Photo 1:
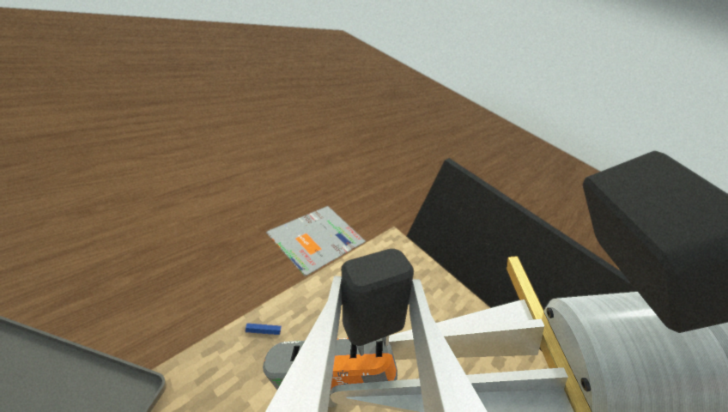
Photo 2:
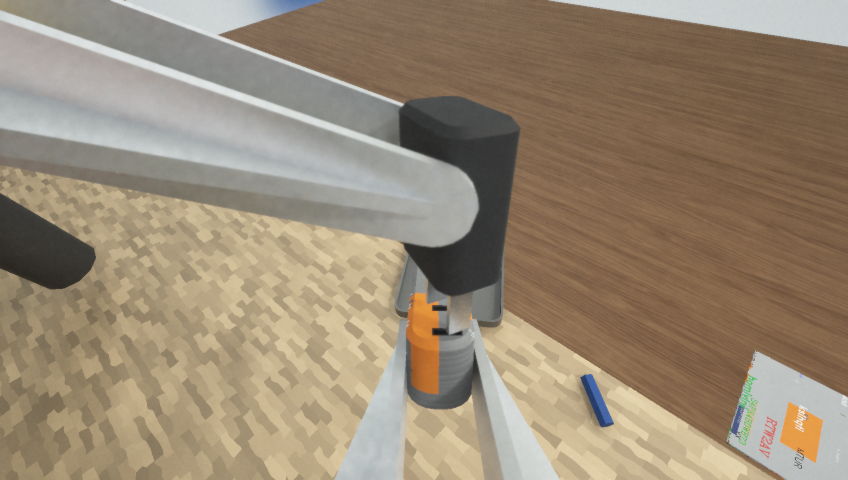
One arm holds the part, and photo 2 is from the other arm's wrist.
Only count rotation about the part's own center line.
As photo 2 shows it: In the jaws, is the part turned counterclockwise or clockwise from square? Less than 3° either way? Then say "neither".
Counterclockwise
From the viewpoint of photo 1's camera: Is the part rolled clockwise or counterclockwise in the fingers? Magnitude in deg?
Counterclockwise, 24°
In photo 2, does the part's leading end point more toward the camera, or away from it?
Away
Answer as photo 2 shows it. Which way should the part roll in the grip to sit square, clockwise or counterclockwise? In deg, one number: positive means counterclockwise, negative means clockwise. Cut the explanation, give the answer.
-24
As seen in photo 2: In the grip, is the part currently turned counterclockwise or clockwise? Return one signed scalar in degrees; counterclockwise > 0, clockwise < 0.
24
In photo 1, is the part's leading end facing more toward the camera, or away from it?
Away
